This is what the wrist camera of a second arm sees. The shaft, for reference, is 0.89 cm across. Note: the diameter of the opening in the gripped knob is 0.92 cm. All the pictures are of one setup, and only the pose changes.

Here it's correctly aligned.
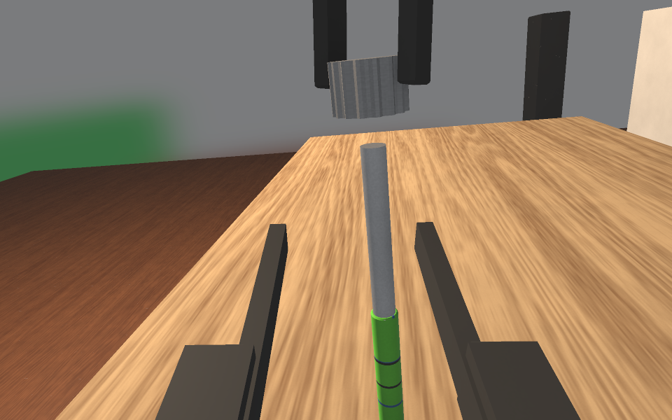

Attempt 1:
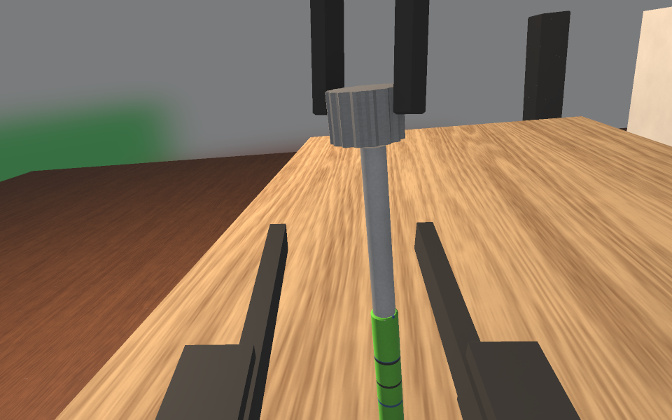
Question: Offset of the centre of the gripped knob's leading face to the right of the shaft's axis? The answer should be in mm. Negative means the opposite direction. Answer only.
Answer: -2

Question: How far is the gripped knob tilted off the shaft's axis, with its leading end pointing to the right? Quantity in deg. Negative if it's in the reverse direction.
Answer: 0.0

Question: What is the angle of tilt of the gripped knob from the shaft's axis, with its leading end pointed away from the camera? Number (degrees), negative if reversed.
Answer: 0.0

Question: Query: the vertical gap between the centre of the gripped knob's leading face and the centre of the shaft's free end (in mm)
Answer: 2

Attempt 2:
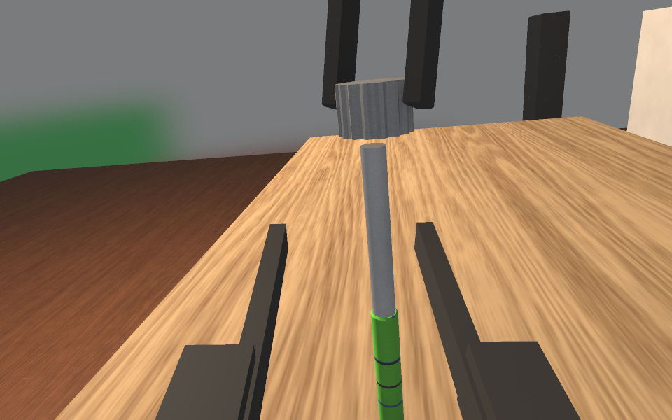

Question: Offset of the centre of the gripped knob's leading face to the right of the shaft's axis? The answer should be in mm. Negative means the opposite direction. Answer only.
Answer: 1

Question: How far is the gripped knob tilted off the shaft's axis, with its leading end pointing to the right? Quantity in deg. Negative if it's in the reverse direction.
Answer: -0.2

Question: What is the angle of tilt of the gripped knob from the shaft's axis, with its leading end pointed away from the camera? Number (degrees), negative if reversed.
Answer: -0.9

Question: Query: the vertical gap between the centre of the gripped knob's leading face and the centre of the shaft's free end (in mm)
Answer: 4

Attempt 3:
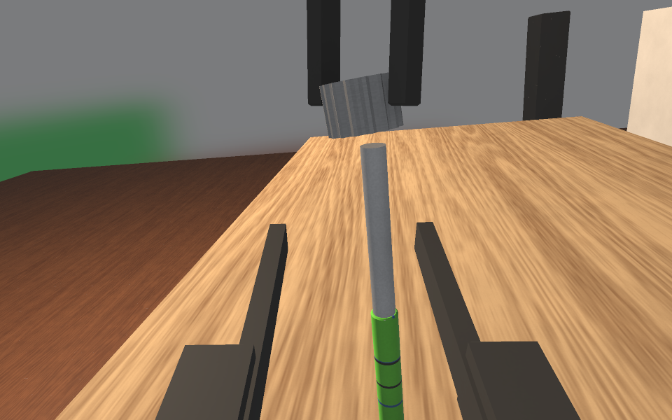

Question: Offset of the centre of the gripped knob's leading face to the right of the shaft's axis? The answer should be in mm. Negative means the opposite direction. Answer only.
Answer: -2

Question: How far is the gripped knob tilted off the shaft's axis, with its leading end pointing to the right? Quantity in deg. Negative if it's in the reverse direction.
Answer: 4.9

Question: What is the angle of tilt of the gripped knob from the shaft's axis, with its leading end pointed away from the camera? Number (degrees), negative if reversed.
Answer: -4.7

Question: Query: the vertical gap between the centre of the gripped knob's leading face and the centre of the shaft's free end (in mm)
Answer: 5

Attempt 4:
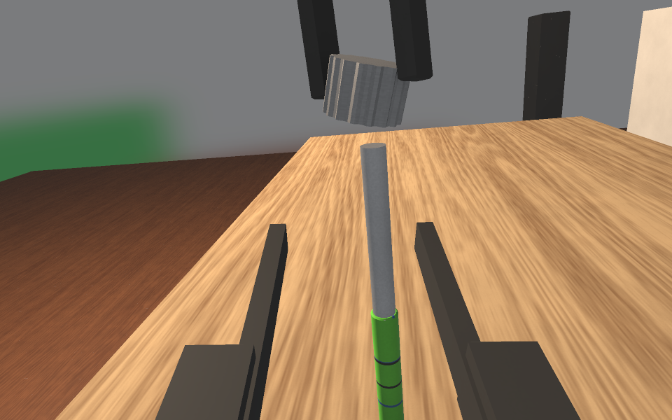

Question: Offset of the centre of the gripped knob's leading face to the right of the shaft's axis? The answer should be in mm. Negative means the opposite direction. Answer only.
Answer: -3

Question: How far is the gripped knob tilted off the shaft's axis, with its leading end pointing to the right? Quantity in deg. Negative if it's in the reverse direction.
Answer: -14.0

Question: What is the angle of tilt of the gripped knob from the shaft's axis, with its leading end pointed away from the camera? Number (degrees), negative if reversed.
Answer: 4.1

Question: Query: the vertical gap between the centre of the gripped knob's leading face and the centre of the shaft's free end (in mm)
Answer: 11

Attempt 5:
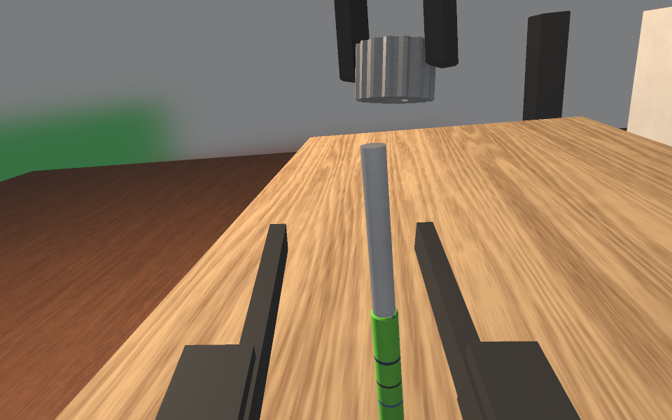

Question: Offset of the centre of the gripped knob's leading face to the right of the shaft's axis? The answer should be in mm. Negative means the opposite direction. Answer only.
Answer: 8

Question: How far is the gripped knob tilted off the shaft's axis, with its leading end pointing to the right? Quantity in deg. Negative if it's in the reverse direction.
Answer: -5.0

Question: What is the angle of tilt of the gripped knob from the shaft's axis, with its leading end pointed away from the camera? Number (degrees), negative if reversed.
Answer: -11.2

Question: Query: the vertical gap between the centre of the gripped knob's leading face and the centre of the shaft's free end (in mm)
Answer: 14

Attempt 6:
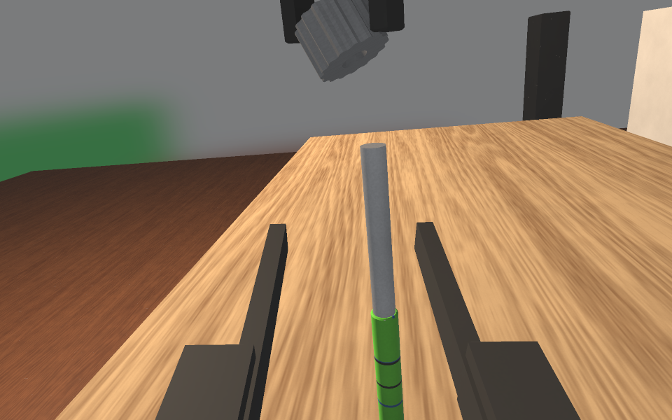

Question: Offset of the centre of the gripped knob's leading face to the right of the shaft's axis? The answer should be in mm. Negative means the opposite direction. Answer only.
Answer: -4

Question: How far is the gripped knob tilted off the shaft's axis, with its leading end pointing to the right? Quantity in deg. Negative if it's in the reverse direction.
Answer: 25.2

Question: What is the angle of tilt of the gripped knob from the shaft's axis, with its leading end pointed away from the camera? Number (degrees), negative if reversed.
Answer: -18.5

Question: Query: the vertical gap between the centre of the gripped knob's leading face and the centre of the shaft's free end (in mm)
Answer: 28

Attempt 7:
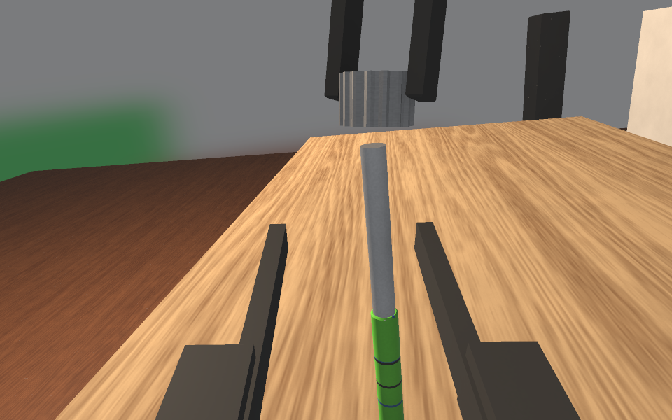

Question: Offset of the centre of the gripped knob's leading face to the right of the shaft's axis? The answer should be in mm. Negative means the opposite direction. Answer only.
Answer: 2

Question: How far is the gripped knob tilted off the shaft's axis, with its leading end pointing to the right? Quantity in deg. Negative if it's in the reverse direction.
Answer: -5.0

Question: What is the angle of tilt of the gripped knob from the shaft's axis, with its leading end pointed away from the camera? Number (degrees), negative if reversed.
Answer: -5.8

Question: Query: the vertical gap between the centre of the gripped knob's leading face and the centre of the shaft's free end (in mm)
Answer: 6
